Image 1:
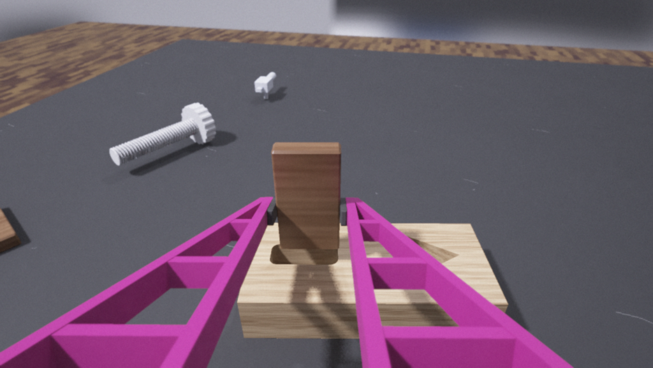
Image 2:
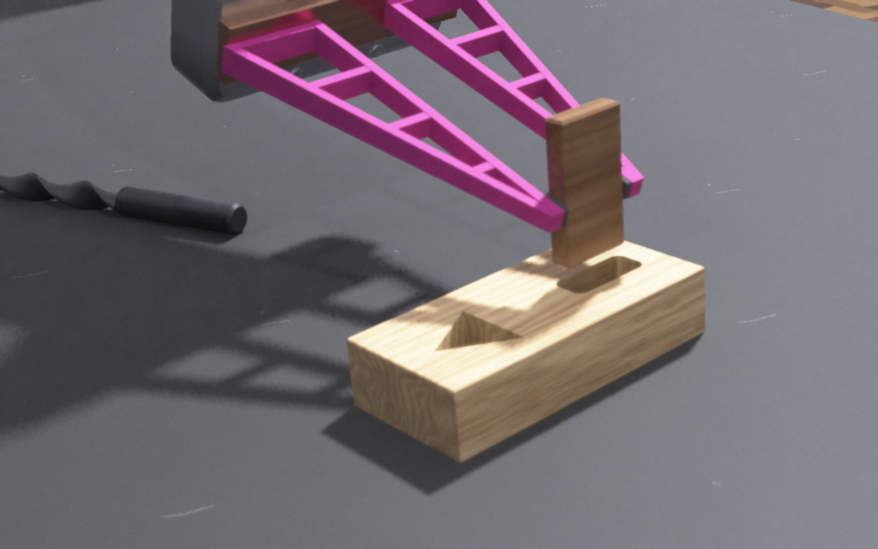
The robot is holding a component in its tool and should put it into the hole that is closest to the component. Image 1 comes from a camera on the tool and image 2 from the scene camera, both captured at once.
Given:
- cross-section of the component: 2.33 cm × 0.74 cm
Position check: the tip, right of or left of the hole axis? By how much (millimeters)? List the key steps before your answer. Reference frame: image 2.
Tip at (588, 254), hole at (599, 273)
Gap along the axis ≈ 6.8 mm
Pushed straight in, it lands at (589, 275)
Its miss has a component of 9.9 px left
Scale that way ≈ 3.44 px/mm
Offset = 9.9 / 3.44 = 2.9 mm
=> left, 2.9 mm

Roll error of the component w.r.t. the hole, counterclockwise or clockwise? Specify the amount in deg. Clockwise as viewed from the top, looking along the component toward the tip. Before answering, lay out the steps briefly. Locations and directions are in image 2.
Across its tip, its midline runs from (581, 251) to (595, 256)
Matched to the hole, that would run from (581, 251) to (595, 256)
So it's rolled about 0°
=> 0°

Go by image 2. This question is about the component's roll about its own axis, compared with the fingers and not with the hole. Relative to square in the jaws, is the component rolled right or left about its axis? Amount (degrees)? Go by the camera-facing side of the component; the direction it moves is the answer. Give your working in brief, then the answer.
Across its tip, its midline runs from (581, 251) to (595, 256)
Square in the fingers, that would run from (581, 251) to (595, 256)
So it's rolled about 0°
=> 0°

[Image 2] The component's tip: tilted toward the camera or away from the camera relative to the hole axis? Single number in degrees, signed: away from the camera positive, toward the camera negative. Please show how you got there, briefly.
Tip at (588, 254)
30 mm back along its center line: (584, 156)
If it were straight, that would be at (584, 156)
The difference has a component of 0.0 px toward the camera
At about 1.21 px/mm, that's 0.0 / 1.21 = 0.0 mm
Its top leans asin(0.0 / 30) = 0° that way
=> 0

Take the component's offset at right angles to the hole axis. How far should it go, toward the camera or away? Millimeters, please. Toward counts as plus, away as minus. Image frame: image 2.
-0.8 mm

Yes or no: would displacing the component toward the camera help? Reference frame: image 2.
No

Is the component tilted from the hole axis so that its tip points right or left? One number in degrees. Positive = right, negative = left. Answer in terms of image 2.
0
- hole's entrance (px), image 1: (304, 254)
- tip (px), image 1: (310, 244)
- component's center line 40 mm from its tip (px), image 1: (307, 156)
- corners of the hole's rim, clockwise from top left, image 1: (272, 244), (337, 244), (338, 264), (268, 264)
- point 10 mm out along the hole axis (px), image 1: (303, 235)
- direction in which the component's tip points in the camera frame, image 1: [0.00, 0.83, 0.55]
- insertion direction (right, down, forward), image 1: [0.00, 0.83, 0.55]
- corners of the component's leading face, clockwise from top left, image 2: (555, 263), (607, 240), (621, 244), (569, 268)
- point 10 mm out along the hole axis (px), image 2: (598, 242)
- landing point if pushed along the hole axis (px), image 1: (310, 256)

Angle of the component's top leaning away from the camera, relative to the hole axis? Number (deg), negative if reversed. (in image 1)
0

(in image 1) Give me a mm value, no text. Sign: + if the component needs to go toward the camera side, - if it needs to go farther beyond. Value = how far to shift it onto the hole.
-1.7

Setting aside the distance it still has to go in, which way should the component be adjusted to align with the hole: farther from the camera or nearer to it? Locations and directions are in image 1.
Farther

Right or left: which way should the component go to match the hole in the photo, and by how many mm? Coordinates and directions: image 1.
Left, 2.5 mm

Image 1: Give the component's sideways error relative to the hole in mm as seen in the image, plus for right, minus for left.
+2.5 mm
